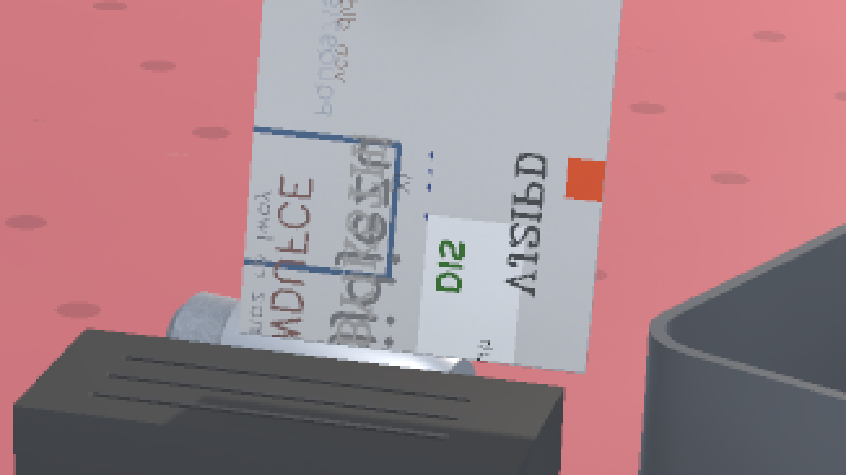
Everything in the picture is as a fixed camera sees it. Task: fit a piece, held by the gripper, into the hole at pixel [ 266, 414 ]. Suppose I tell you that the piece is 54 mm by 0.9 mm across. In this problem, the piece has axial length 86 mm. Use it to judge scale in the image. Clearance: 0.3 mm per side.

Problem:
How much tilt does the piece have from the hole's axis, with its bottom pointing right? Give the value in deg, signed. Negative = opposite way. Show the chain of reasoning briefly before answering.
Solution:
Bottom at (410, 353)
50 mm back along its center line: (439, 17)
If it were straight, that would be at (421, 28)
The difference has a component of 19.9 px right
At about 6.84 px/mm, that's 19.9 / 6.84 = 2.9 mm
Its upper end leans asin(2.9 / 50) = 3° that way, so its bottom points left
Answer: -3
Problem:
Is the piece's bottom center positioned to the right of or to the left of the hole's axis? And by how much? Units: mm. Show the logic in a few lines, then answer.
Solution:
Bottom at (410, 353), hole at (266, 414)
Gap along the axis ≈ 6.4 mm
Pushed straight in, it lands at (409, 392)
Its miss has a component of 142.2 px right
Scale that way ≈ 6.64 px/mm
Offset = 142.2 / 6.64 = 21.4 mm
Answer: 21.4 mm right
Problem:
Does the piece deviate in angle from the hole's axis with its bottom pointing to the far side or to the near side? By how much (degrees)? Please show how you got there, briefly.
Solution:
If it were straight, the piece would be seen about 69° from end-on
It's seen about 83° from end-on
Its upper end leans 83 - 69 = 14° to the far side, so its bottom points to the near side
Answer: 14 deg to the near side
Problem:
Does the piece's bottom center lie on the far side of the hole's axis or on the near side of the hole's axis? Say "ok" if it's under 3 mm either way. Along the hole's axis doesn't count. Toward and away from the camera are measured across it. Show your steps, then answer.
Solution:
Bottom at (410, 353), hole at (266, 414)
Gap along the axis ≈ 6.4 mm
Pushed straight in, it lands at (409, 392)
Its miss has a component of 26.2 px to the far side
Scale that way ≈ 2.5 px/mm
Offset = 26.2 / 2.5 = 10.5 mm
Answer: Far side
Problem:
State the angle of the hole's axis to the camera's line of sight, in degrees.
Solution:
68
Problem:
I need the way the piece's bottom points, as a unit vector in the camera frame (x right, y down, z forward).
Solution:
[-0.09, 0.97, 0.23]
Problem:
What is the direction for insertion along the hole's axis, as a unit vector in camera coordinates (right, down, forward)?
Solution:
[-0.05, 0.88, 0.46]
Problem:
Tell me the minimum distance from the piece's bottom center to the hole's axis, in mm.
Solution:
23.9
